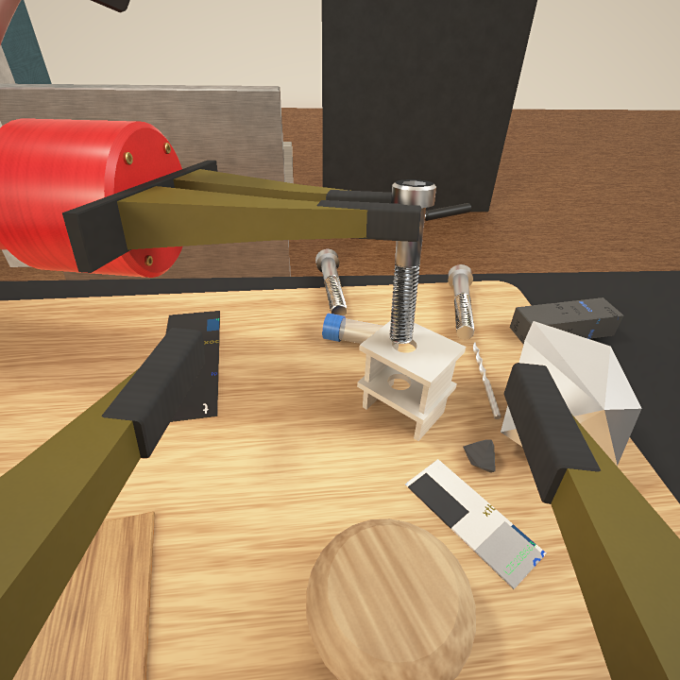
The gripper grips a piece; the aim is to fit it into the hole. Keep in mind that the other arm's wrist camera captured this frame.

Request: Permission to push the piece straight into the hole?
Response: No. Tilt the piece's top 2° to the right and 9° nearer to the camera, pivoting on its leading end. Move the piece 2.2 mm to the right and 2.1 mm nearer to the camera. Then guide it straight in.

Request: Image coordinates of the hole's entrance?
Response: (404, 344)

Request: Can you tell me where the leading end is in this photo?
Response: (400, 338)

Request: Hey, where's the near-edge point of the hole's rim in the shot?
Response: (403, 352)

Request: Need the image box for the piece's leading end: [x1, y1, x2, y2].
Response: [389, 333, 412, 344]

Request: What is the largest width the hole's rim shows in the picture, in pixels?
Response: 25 px

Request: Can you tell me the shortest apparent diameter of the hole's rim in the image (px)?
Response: 16 px

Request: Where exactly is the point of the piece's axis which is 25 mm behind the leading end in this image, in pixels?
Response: (404, 293)

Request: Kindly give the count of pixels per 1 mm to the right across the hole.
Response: 2.0

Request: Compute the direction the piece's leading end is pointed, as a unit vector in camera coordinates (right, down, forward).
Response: [-0.01, 0.87, 0.49]

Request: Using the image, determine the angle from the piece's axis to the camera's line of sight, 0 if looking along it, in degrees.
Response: 61°

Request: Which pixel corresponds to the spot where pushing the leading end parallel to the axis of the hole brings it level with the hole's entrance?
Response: (400, 341)

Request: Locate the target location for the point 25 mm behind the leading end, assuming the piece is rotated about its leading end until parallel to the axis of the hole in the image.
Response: (406, 297)
